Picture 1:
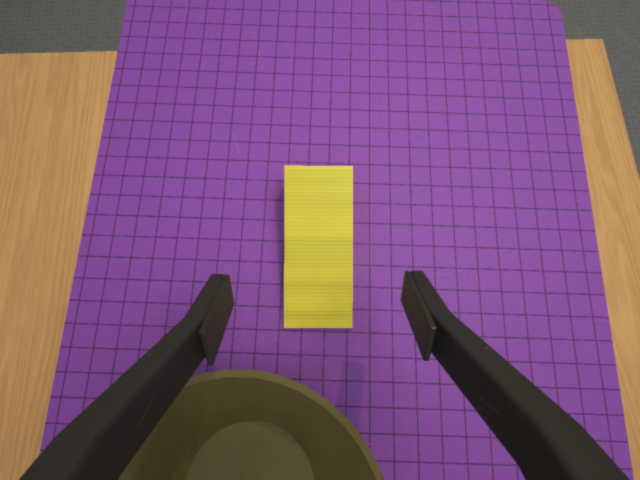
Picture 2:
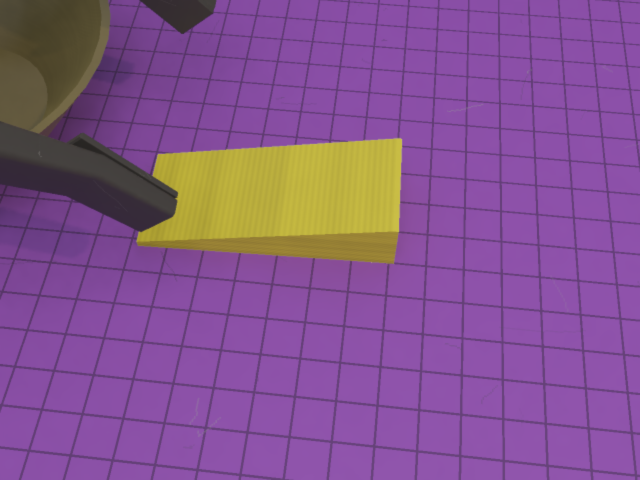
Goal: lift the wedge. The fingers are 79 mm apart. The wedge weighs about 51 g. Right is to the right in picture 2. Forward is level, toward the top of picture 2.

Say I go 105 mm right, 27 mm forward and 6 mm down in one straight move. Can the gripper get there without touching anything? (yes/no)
yes
